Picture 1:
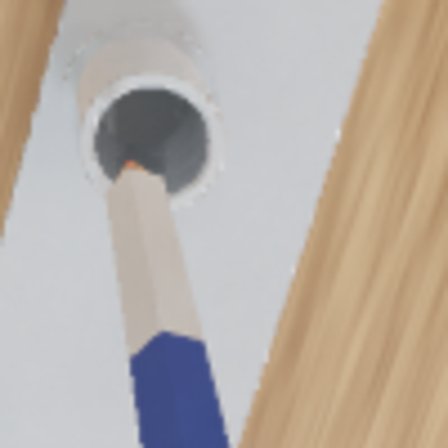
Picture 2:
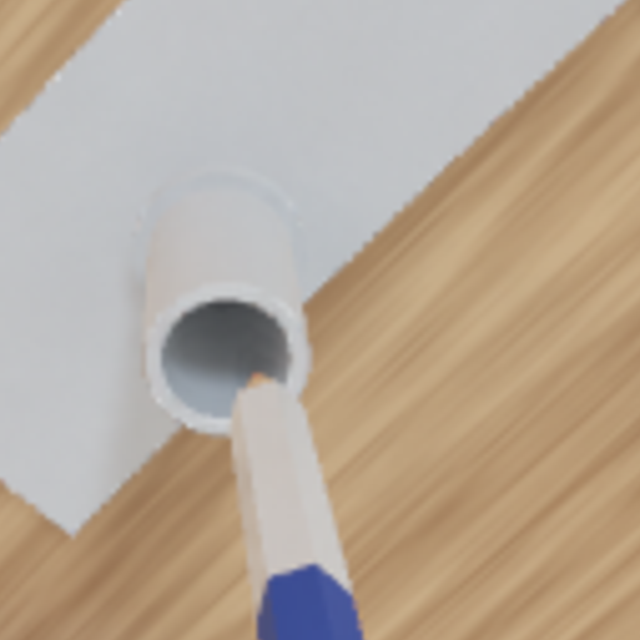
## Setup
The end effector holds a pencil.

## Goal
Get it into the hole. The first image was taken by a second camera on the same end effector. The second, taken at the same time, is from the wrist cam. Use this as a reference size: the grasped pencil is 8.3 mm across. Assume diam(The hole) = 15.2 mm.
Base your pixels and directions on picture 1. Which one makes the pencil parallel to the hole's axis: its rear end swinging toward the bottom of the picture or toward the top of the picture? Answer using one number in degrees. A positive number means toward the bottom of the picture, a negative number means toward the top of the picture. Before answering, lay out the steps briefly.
Leading end at (130, 164)
50 mm back along its center line: (158, 302)
If it were straight, that would be at (146, 259)
The difference has a component of 43.3 px toward the bottom of the picture
At about 9.49 px/mm, that's 43.3 / 9.49 = 4.6 mm
Its rear end leans asin(4.6 / 50) = 5° that way, so its leading end points toward the top of the picture
Answer: -5
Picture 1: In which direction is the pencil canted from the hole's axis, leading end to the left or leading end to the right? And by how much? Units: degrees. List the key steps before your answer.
Leading end at (130, 164)
50 mm back along its center line: (158, 302)
If it were straight, that would be at (146, 259)
The difference has a component of 13.3 px to the right
At about 9.92 px/mm, that's 13.3 / 9.92 = 1.3 mm
Its rear end leans asin(1.3 / 50) = 1° that way, so its leading end points to the left
Answer: 1° left
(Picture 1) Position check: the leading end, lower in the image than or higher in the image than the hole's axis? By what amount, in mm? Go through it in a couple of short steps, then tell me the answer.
Leading end at (130, 164), hole at (152, 143)
Gap along the axis ≈ 5.3 mm
Pushed straight in, it lands at (129, 156)
Its miss has a component of 13.4 px toward the bottom of the picture
Scale that way ≈ 7.34 px/mm
Offset = 13.4 / 7.34 = 1.8 mm
Answer: 1.8 mm lower
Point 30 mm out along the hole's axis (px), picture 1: (163, 190)
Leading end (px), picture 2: (257, 376)
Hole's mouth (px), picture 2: (226, 361)
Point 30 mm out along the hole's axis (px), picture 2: (232, 466)
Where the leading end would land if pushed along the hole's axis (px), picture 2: (256, 360)
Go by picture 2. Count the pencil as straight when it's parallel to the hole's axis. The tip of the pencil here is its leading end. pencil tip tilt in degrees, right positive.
-2
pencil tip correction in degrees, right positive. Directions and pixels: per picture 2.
2
